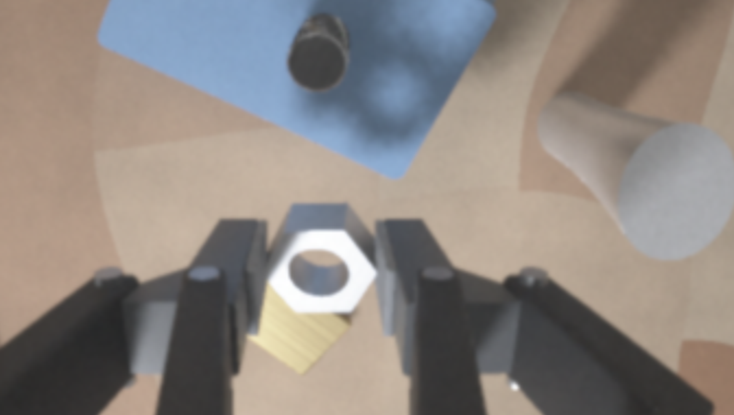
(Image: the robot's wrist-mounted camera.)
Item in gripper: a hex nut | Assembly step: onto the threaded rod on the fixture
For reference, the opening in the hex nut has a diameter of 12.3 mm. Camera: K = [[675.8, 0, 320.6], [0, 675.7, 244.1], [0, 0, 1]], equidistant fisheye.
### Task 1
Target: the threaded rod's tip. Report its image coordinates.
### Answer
(316, 63)

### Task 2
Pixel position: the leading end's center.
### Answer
(324, 242)

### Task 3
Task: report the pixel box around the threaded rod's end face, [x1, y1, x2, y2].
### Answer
[286, 33, 347, 92]

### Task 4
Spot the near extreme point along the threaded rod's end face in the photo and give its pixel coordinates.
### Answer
(320, 33)

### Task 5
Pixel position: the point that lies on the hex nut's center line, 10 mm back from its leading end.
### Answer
(318, 272)

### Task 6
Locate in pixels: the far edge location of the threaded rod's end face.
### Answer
(312, 91)

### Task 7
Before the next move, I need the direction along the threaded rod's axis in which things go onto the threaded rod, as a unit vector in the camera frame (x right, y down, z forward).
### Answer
[0.05, -0.47, 0.88]

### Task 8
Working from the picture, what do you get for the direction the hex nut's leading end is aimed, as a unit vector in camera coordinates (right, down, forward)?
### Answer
[0.11, -0.59, 0.80]

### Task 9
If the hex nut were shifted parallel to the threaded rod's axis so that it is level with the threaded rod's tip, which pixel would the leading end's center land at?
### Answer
(325, 232)

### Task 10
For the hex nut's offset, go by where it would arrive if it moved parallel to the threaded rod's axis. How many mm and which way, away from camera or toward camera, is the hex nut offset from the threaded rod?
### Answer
35.4 mm away from the camera.

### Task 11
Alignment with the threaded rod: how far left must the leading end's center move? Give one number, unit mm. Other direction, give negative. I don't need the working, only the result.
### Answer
6.6

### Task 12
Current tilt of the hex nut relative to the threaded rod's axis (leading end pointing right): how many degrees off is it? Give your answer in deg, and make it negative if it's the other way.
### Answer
2
